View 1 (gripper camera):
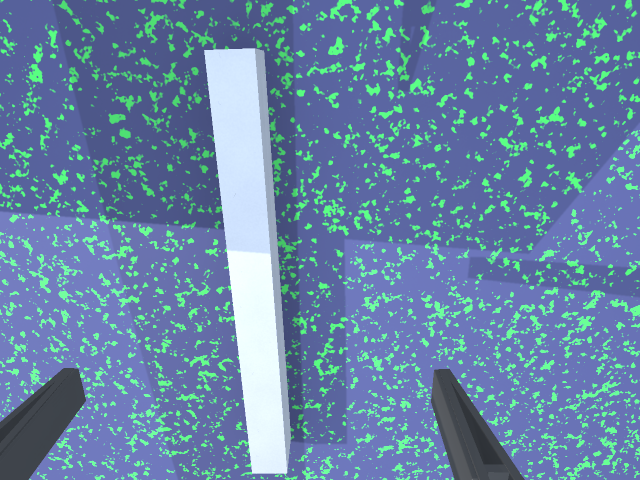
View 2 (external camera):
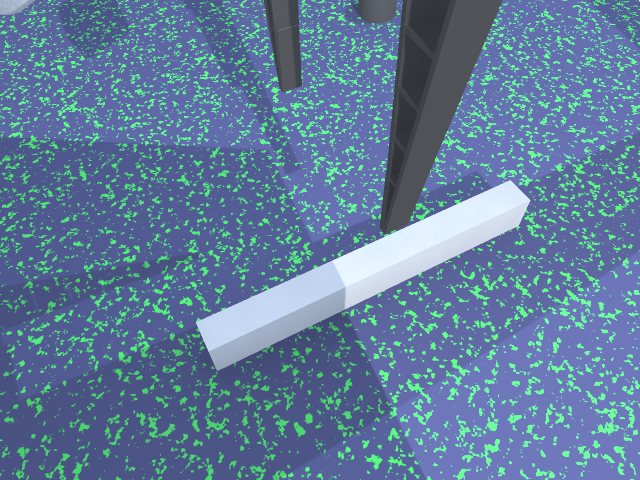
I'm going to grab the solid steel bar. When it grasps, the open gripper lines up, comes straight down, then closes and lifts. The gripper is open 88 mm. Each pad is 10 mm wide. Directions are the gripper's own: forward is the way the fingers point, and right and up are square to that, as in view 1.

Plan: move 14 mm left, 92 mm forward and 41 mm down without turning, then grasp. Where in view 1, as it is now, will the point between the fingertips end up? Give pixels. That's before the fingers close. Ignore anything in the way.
(261, 327)

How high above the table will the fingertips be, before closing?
5 mm

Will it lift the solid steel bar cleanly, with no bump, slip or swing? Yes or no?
Yes

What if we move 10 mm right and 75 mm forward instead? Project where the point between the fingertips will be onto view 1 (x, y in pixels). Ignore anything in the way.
(308, 263)

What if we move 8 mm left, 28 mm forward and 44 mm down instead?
(252, 436)
